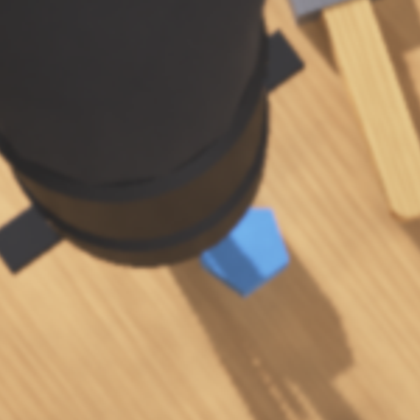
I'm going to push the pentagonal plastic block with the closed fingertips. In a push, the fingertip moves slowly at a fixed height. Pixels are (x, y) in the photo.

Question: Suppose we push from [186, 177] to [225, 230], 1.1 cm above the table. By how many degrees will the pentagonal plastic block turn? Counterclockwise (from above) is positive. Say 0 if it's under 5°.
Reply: 0
